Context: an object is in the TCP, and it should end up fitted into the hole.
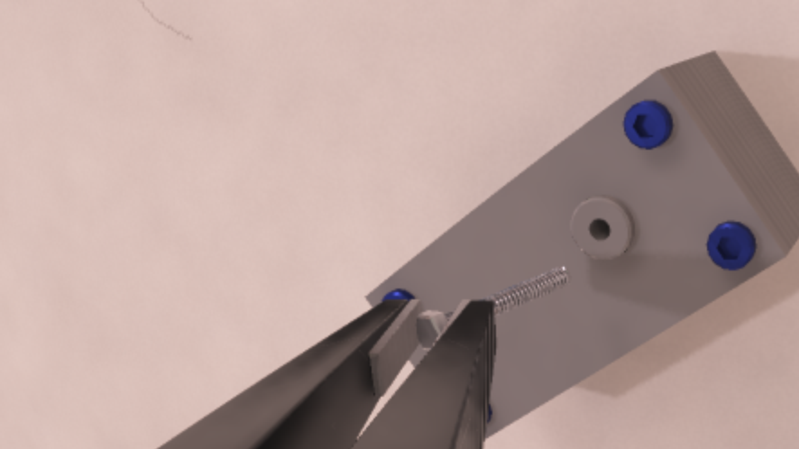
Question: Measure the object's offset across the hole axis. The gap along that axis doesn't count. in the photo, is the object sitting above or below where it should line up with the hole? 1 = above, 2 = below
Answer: 2

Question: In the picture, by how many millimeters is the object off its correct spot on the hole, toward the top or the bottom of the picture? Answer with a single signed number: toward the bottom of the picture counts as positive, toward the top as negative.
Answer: +6.1 mm

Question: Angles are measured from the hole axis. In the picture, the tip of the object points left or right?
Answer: right

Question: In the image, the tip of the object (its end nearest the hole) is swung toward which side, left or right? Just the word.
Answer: right

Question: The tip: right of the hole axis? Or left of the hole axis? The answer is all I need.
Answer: left
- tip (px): (563, 276)
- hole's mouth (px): (599, 229)
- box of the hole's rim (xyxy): [589, 218, 610, 240]
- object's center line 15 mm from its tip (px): (492, 306)
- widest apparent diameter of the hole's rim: 23 px
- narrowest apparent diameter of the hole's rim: 20 px
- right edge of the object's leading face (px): (571, 277)
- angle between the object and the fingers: 32°
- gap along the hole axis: 4.2 mm
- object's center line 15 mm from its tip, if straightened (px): (518, 310)
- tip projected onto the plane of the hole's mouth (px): (575, 267)
